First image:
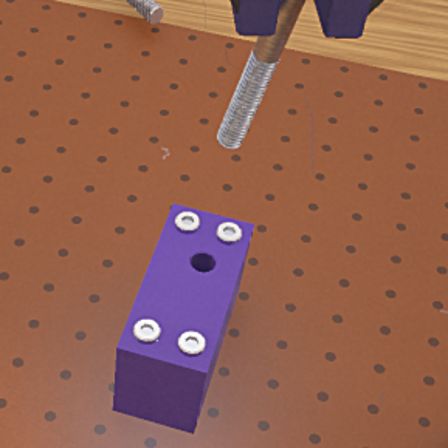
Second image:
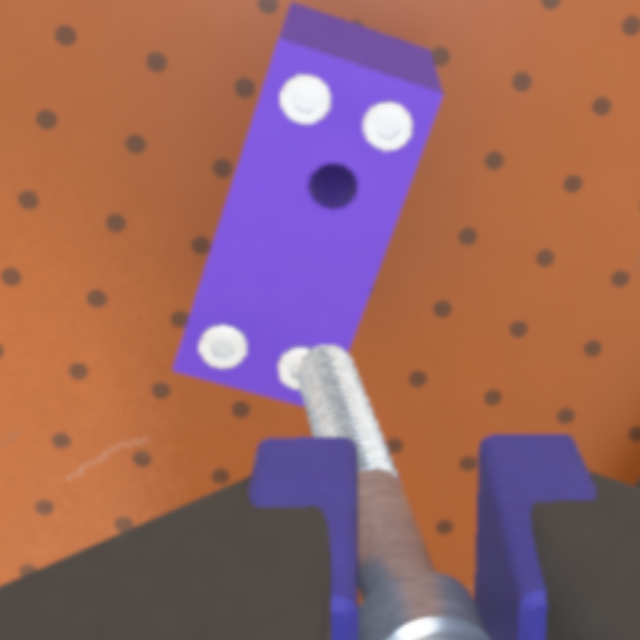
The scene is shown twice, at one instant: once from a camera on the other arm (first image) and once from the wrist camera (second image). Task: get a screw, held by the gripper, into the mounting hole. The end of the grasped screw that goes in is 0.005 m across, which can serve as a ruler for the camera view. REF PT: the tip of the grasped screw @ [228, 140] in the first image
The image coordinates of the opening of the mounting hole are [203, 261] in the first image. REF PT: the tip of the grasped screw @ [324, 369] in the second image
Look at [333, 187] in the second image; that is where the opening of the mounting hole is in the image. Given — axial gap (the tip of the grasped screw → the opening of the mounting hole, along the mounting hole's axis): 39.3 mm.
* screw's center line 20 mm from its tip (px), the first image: [266, 53]
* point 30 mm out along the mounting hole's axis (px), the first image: [220, 163]
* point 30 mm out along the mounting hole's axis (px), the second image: [326, 288]
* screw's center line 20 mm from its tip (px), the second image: [369, 499]
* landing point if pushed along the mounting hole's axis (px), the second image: [333, 216]
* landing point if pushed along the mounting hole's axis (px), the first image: [204, 274]

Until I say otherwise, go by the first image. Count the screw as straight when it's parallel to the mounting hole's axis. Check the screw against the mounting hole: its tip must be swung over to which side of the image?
Right

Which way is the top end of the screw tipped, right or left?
It's tipped right.

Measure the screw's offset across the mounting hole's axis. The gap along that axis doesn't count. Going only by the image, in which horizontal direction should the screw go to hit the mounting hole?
Leftward

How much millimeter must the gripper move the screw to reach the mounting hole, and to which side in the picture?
1 mm to the left

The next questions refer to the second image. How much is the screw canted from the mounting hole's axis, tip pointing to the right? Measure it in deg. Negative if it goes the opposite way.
-11

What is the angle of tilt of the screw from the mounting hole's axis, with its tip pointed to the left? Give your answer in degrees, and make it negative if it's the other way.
11
